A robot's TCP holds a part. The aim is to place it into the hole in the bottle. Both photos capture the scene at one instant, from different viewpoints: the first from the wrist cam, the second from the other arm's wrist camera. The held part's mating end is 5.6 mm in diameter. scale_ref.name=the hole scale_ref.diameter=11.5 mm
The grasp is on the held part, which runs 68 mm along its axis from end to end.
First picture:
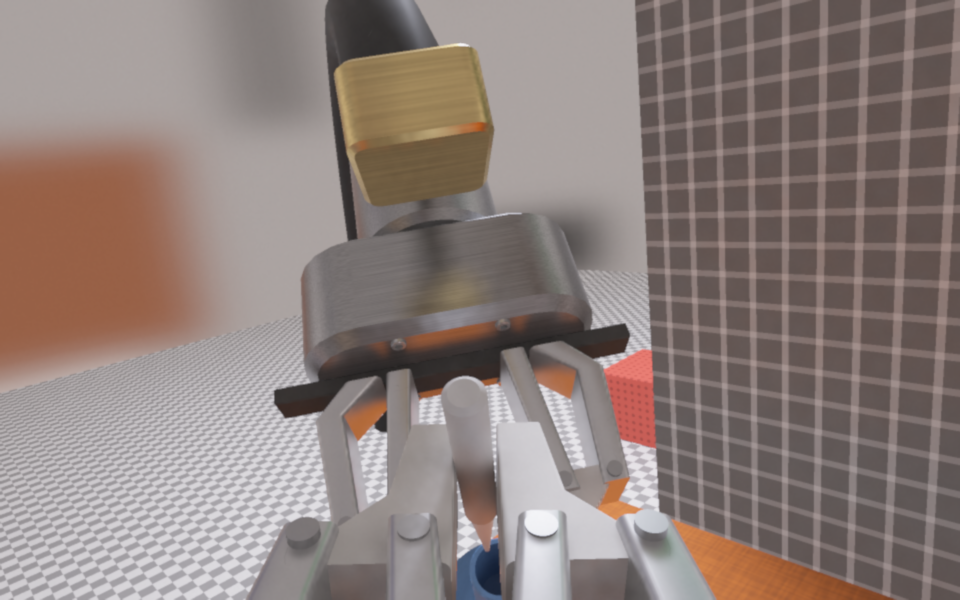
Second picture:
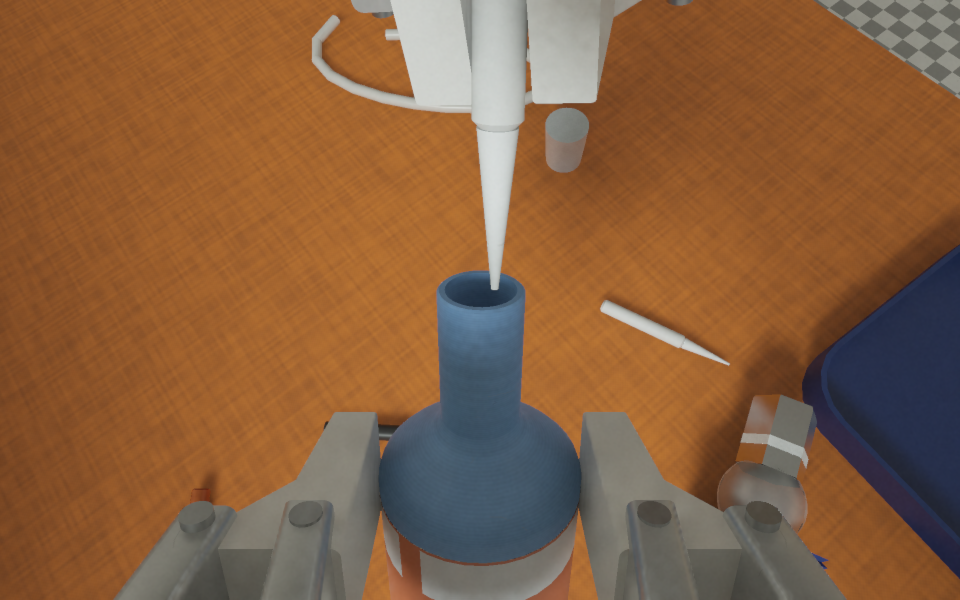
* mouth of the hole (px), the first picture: (499, 568)
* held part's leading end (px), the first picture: (487, 549)
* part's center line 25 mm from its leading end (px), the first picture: (480, 507)
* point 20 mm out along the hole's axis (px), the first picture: (496, 539)
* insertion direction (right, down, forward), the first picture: [0.06, 0.64, 0.77]
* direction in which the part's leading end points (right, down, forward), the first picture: [0.06, 0.64, 0.76]
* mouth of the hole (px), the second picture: (481, 289)
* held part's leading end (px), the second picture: (494, 288)
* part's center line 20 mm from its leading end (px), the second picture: (497, 156)
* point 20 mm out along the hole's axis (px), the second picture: (481, 164)
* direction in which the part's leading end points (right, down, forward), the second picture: [0.00, 0.87, 0.49]
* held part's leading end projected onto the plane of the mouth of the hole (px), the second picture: (494, 301)
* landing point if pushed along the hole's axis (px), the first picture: (487, 552)
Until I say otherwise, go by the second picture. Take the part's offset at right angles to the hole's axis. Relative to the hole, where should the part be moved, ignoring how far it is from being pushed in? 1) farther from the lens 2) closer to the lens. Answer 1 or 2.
1
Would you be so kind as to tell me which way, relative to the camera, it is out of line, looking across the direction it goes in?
Toward the camera
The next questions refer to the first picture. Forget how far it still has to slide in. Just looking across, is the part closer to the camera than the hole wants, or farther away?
farther away
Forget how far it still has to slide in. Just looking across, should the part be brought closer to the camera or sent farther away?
closer
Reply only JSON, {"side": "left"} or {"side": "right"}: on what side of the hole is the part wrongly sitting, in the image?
{"side": "left"}
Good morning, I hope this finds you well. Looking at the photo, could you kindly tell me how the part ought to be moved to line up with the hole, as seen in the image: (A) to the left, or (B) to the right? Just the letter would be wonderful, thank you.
B
